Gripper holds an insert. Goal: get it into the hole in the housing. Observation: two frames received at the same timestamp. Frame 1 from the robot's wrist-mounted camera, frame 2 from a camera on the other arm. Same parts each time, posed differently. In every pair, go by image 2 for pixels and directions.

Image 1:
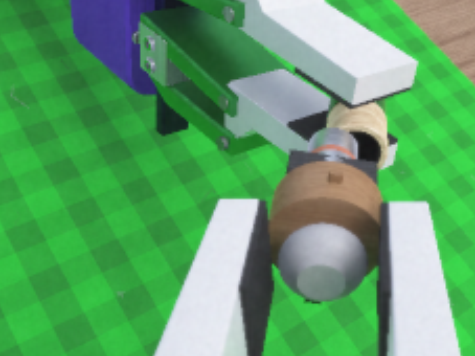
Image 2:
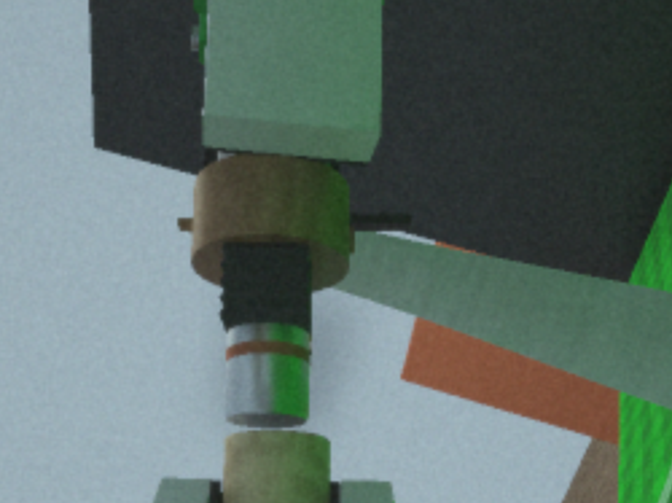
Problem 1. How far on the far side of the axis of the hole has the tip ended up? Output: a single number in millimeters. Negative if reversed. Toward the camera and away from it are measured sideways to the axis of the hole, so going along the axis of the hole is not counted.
-6

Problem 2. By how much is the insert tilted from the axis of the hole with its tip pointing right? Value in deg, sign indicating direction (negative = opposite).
0

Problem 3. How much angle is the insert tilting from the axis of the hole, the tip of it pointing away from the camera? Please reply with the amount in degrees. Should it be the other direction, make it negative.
0

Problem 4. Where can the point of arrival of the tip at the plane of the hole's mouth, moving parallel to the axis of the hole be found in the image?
[266, 431]

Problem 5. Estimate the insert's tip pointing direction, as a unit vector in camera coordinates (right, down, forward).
[-0.01, 0.98, -0.18]

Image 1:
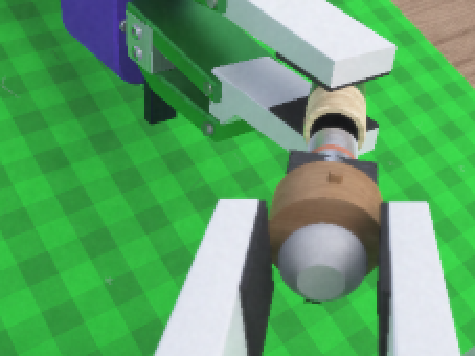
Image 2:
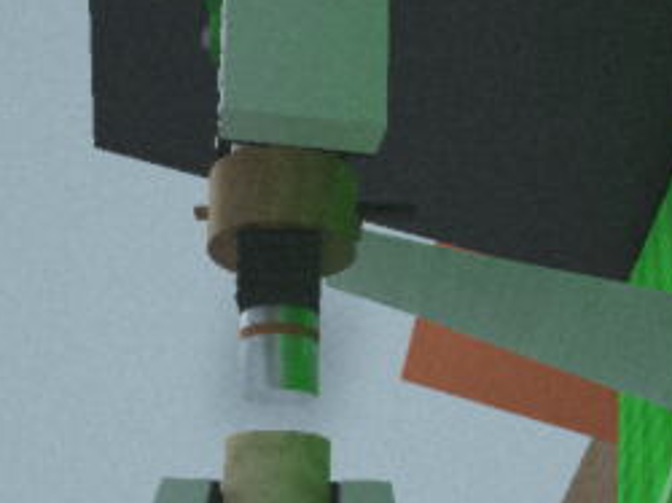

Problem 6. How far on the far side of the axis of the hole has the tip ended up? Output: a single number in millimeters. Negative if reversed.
0

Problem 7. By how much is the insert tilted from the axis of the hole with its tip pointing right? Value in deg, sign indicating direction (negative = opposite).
0

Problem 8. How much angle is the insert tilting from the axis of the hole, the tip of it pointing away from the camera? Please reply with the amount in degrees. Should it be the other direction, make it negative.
0

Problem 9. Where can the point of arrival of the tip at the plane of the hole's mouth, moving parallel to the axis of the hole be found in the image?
[277, 439]

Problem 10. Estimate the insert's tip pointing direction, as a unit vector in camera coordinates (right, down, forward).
[-0.01, 0.98, -0.18]

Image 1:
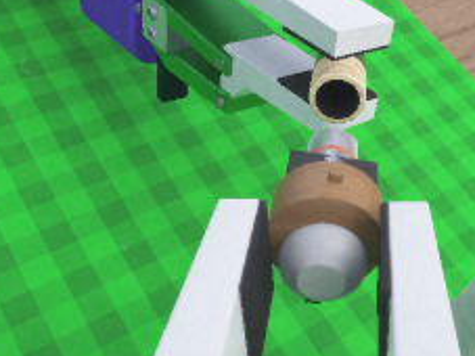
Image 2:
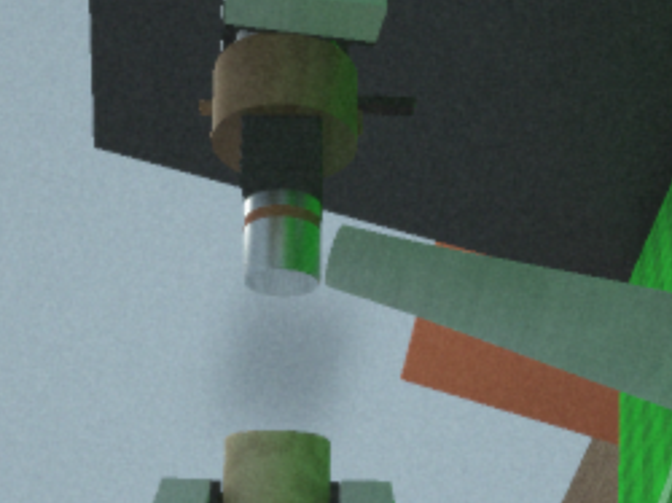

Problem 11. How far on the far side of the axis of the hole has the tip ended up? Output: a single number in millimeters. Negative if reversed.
0

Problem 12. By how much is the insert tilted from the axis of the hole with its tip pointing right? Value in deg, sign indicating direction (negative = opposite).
0

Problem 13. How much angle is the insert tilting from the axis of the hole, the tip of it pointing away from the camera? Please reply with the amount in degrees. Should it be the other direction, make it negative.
0

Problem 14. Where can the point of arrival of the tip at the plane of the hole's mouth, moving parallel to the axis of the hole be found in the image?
[277, 439]

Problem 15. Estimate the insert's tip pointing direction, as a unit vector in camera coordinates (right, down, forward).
[-0.01, 0.98, -0.18]

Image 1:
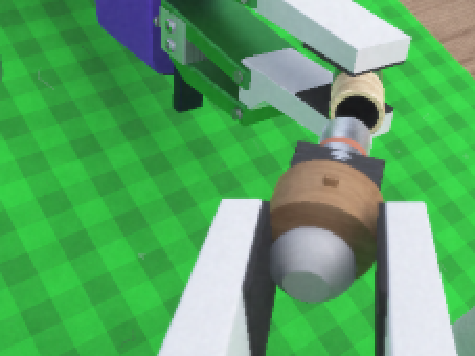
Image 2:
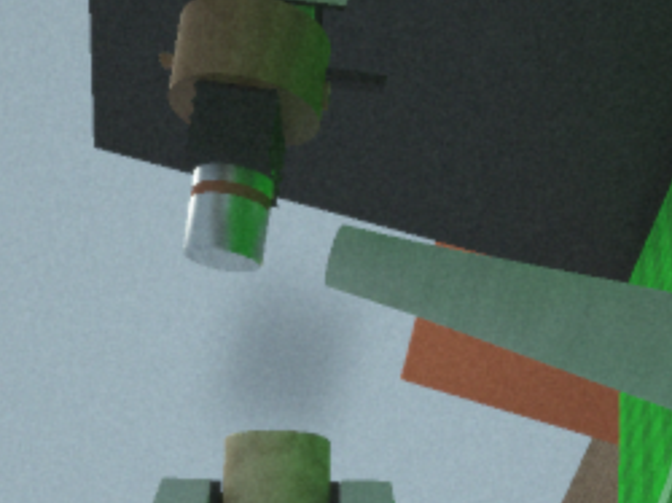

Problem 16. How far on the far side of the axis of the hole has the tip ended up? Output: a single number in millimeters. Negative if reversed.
-2

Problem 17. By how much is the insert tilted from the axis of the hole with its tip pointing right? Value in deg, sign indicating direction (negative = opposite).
-7

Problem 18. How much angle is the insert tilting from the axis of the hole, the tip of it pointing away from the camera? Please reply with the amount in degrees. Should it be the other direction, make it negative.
8

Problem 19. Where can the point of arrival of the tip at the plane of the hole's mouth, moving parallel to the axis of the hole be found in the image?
[215, 434]

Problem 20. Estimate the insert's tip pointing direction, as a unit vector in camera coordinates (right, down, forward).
[-0.14, 0.99, -0.06]

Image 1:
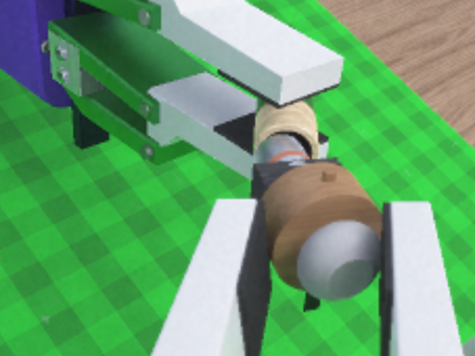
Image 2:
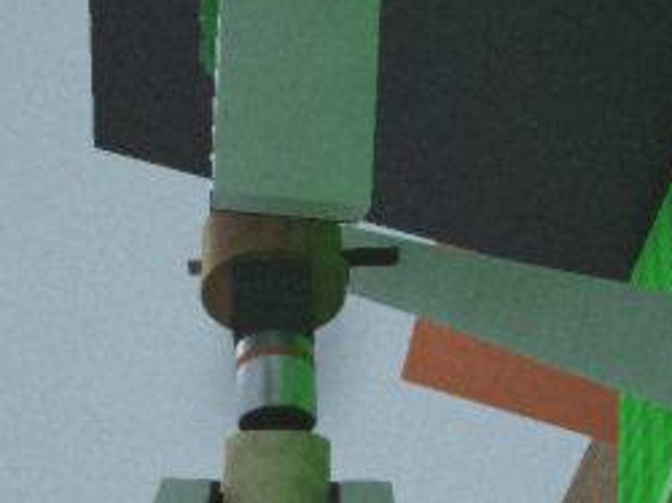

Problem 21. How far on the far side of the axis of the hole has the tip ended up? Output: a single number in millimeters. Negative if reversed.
-2

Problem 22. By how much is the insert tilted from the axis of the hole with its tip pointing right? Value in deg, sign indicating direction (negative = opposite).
3

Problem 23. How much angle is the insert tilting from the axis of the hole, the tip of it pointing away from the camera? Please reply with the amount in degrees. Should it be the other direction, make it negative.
-17

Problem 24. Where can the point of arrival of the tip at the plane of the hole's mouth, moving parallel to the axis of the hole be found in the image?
[276, 436]

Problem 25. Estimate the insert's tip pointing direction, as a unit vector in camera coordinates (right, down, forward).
[0.05, 0.89, -0.45]

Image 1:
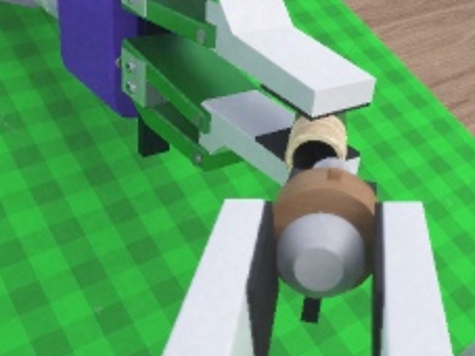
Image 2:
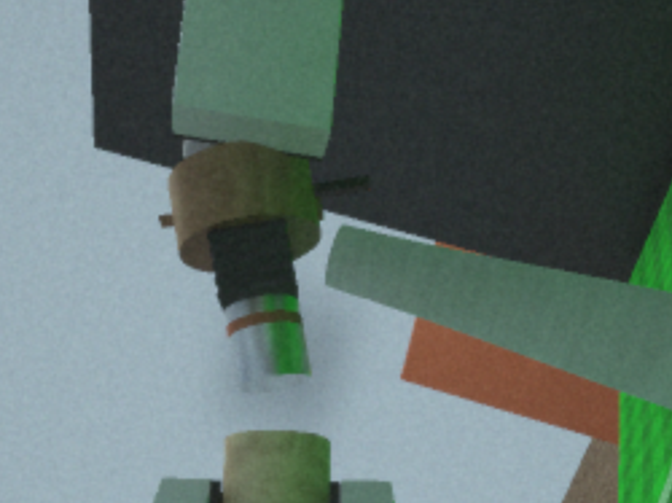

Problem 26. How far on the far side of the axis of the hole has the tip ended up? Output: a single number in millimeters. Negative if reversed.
5

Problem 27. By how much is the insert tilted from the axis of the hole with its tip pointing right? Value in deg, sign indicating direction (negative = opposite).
11

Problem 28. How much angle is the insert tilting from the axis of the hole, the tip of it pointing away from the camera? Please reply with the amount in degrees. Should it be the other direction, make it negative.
2

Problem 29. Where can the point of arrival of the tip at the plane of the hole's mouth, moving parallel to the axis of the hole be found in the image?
[273, 444]

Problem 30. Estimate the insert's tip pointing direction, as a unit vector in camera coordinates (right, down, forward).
[0.17, 0.98, -0.14]
